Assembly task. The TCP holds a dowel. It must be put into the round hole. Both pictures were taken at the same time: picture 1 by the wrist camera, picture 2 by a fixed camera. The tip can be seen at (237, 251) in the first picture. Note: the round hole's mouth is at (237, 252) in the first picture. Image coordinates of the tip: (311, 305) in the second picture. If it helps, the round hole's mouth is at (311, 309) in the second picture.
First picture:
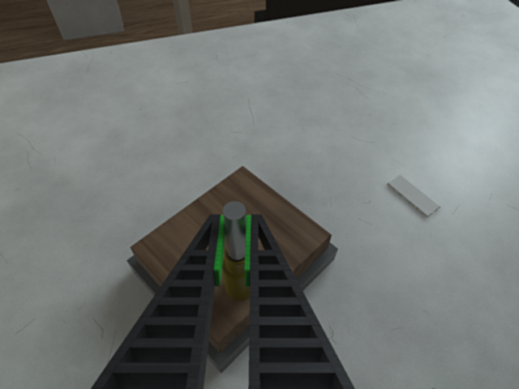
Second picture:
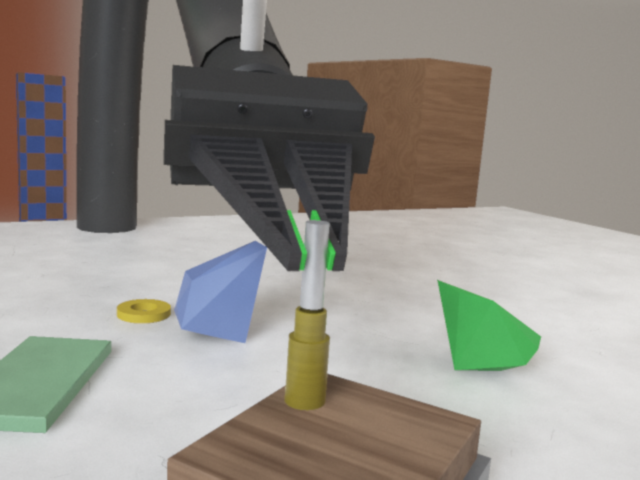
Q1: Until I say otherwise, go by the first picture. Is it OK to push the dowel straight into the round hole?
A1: Yes. It's lined up and straight, so push it straight in.
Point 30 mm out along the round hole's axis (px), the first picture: (234, 217)
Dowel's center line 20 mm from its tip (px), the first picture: (235, 228)
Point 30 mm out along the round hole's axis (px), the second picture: (316, 235)
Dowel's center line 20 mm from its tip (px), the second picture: (315, 256)
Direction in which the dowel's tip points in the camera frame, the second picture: [-0.07, 0.98, 0.19]
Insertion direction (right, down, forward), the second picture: [-0.07, 0.98, 0.19]
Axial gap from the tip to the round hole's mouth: 1.5 mm
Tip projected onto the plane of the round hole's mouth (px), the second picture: (311, 309)
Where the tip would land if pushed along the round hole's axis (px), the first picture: (237, 252)
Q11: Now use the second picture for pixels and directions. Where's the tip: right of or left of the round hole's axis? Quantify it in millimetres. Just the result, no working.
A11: 0.0 mm
